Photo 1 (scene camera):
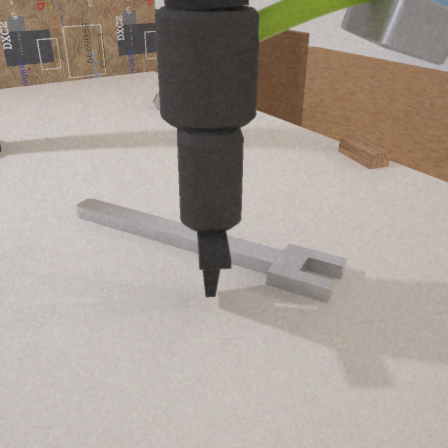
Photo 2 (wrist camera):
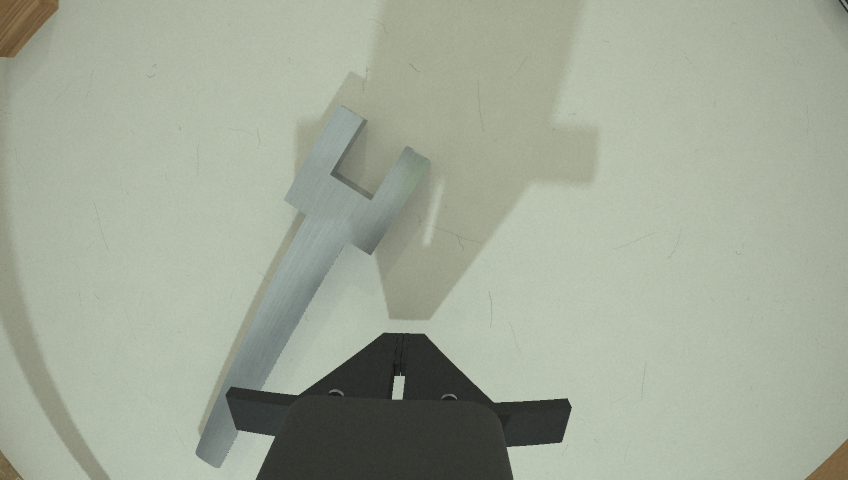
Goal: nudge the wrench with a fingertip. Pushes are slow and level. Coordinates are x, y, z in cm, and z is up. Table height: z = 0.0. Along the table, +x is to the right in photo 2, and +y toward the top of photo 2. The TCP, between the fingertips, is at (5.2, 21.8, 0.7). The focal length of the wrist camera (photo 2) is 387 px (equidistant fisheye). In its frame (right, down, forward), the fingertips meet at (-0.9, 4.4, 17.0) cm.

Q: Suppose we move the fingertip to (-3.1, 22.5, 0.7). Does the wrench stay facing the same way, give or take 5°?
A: No.

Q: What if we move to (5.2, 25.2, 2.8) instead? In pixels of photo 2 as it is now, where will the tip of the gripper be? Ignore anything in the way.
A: (398, 287)

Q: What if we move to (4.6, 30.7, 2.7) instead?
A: (378, 133)
